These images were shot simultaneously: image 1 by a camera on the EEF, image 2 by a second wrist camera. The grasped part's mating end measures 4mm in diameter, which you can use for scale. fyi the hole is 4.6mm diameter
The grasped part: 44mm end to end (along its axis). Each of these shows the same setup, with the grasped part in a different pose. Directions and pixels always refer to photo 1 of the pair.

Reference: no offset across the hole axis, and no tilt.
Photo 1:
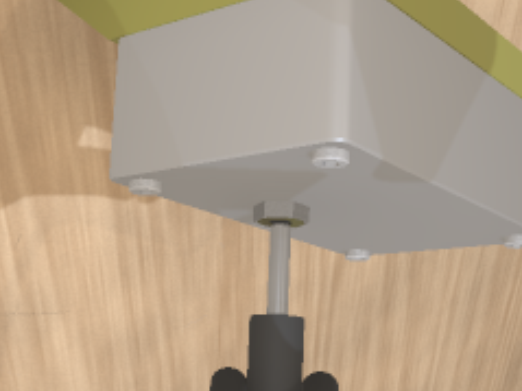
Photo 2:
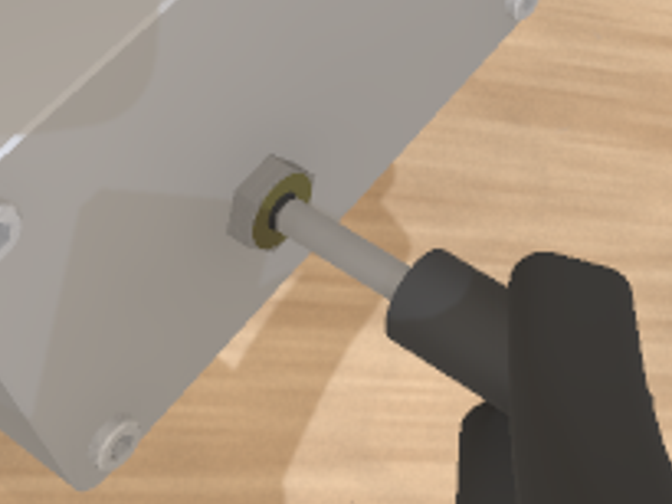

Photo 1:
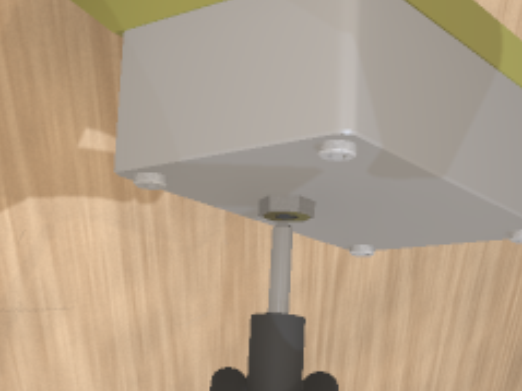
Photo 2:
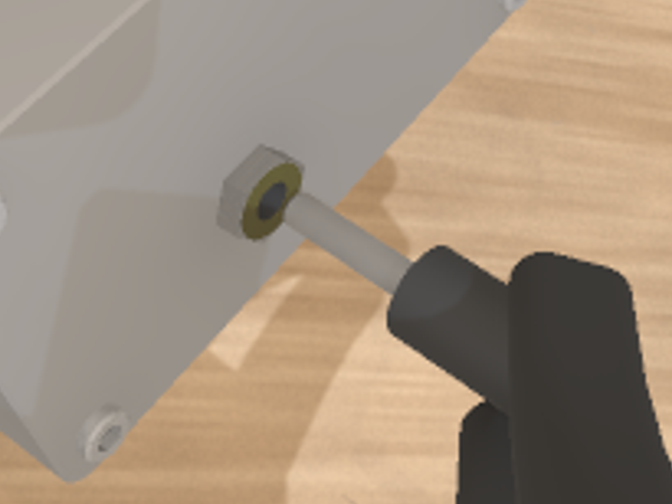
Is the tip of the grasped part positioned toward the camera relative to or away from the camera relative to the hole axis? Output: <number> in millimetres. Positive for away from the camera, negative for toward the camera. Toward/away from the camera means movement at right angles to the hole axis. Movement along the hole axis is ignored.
+2
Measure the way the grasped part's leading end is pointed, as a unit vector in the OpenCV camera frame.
[0.06, -0.98, 0.21]
